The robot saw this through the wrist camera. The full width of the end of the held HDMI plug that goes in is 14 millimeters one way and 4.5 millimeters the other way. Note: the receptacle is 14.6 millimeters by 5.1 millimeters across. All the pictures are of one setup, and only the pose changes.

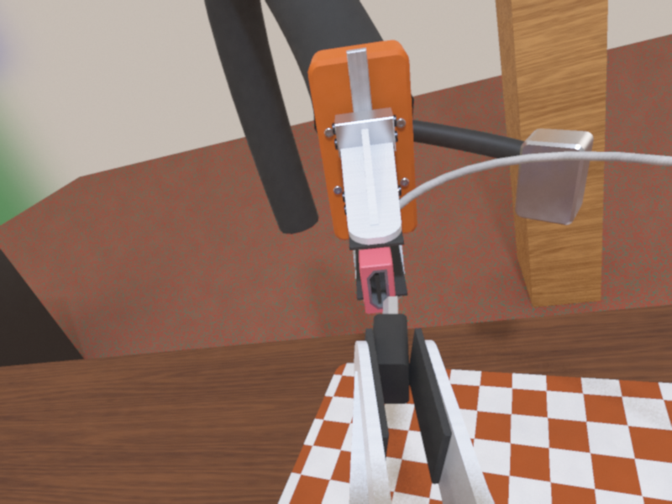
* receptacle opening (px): [378, 290]
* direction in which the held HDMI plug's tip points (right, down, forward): [0.10, -0.55, 0.83]

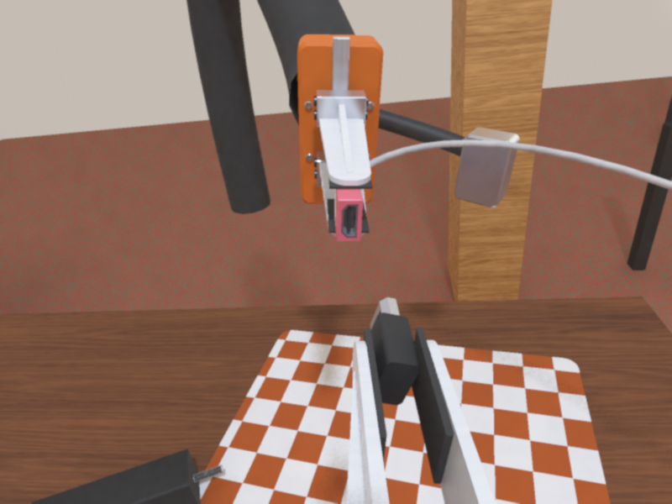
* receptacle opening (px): [349, 221]
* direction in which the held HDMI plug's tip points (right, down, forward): [-0.04, -0.54, 0.84]

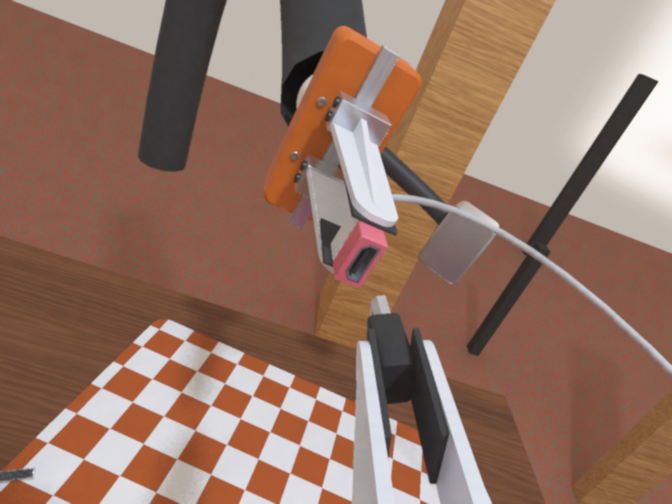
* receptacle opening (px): [360, 263]
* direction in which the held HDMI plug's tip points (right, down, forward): [-0.11, -0.57, 0.81]

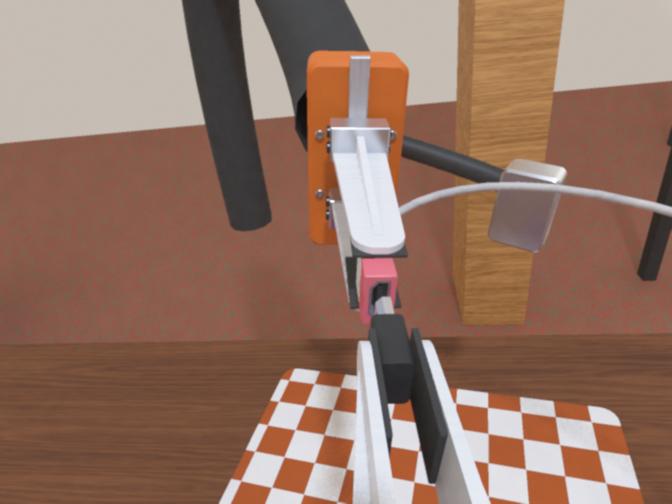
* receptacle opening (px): [378, 301]
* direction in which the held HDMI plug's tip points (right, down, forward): [-0.04, -0.54, 0.84]

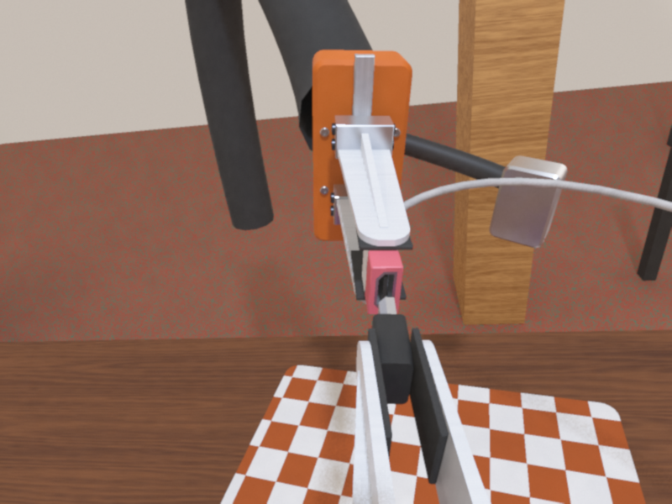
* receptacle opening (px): [385, 291]
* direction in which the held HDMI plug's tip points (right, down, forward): [0.01, -0.54, 0.84]

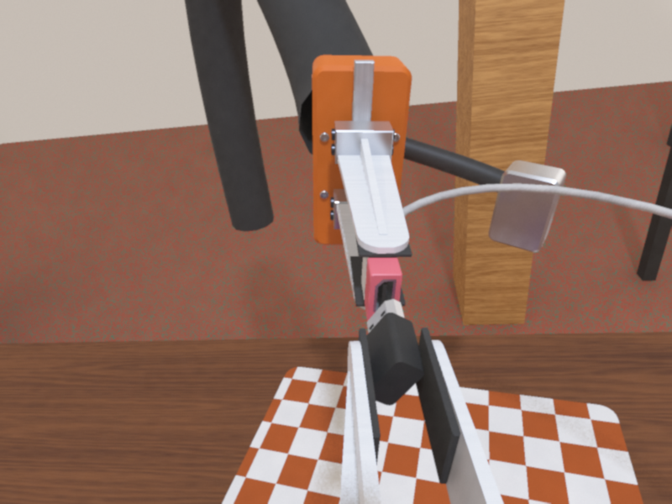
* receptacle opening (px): [384, 298]
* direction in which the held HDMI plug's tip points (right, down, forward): [-0.04, -0.54, 0.84]

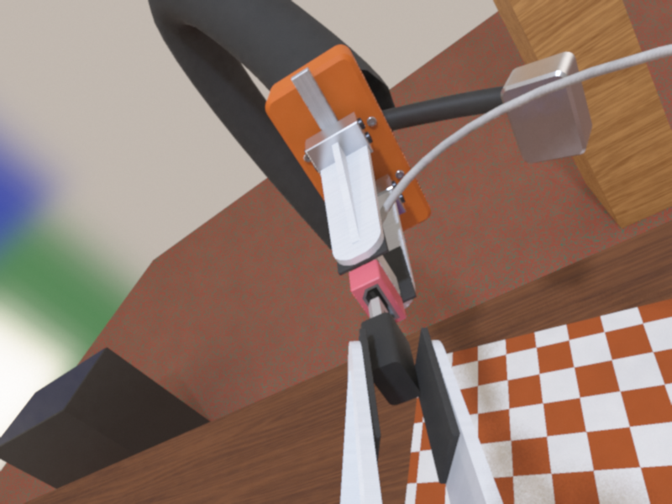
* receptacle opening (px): [379, 305]
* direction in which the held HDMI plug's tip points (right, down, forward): [-0.04, -0.54, 0.84]

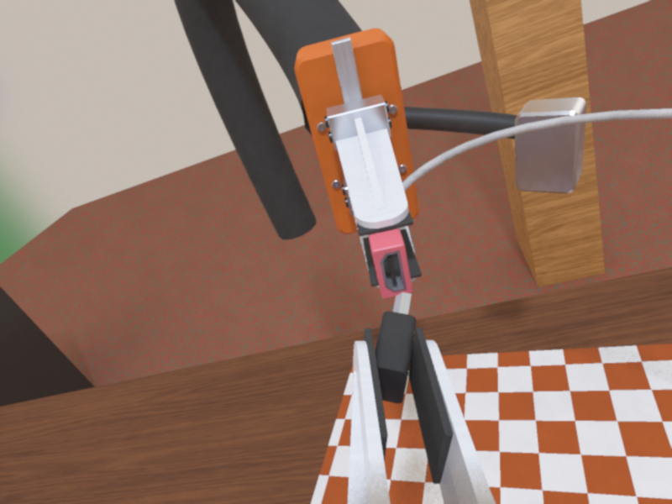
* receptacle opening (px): [393, 272]
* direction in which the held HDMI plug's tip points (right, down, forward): [0.24, -0.65, 0.72]
